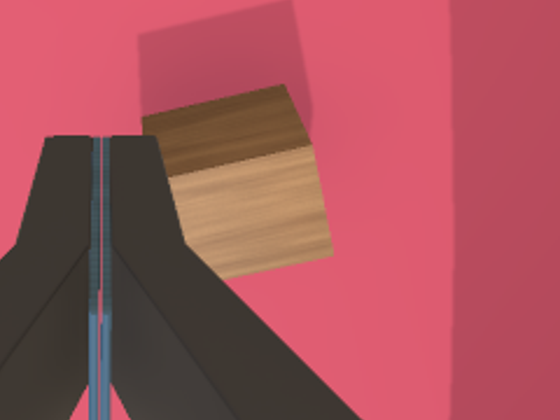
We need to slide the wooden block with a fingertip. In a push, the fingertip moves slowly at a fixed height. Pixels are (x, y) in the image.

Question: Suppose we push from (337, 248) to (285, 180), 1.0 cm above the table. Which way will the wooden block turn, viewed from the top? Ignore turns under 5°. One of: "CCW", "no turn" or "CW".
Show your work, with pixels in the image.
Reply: In the image, it goes mostly up.
The center of mass is at (232, 182). Projected to the push's height, it's at (229, 170).
The push's line passes right of the center of mass.
Pushing up, right of the center of mass, turns it counterclockwise.
Answer: CCW
